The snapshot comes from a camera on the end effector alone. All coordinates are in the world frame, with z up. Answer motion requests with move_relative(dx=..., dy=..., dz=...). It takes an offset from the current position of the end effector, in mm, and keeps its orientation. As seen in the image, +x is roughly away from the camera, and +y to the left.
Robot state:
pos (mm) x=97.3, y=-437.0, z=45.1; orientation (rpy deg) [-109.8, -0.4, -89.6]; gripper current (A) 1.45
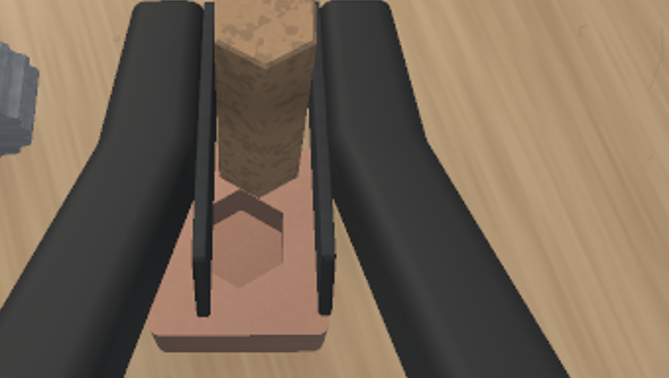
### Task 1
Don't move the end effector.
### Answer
move_relative(dx=0.0, dy=0.0, dz=0.0)
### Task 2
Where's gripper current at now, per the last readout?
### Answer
1.45 A
